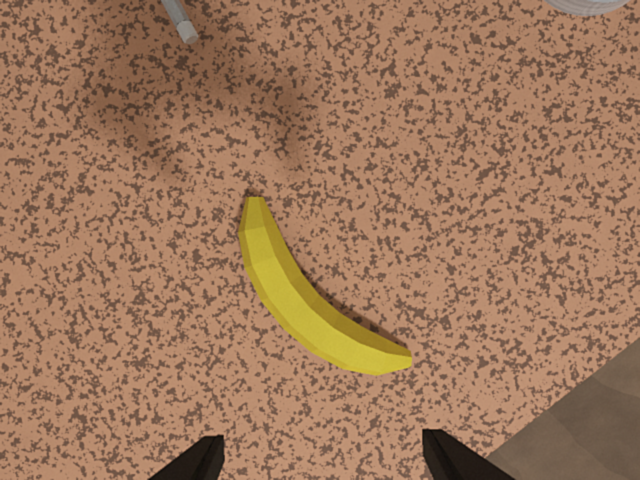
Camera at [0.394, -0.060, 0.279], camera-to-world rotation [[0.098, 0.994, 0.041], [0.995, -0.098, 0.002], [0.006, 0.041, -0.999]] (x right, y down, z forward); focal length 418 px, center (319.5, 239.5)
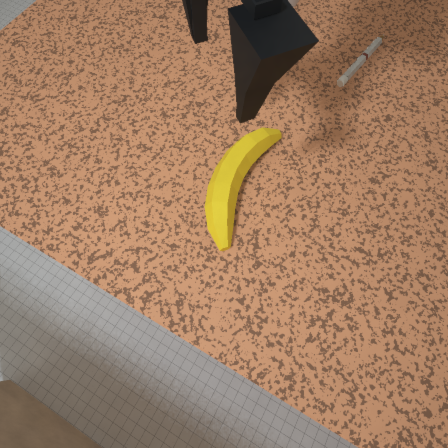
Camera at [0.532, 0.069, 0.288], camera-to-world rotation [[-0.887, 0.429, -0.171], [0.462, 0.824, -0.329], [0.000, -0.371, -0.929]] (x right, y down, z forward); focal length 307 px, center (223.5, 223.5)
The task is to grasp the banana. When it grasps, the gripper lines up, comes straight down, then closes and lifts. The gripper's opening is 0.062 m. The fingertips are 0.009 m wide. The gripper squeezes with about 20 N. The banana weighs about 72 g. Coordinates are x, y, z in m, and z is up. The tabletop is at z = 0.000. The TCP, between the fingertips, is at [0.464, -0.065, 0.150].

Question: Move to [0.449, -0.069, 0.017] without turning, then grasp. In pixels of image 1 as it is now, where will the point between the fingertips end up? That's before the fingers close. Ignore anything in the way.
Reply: [310, 310]

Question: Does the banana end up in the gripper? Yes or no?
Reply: No

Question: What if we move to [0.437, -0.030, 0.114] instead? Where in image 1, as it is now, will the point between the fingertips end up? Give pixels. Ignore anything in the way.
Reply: [400, 323]

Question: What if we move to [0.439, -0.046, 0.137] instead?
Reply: [370, 347]
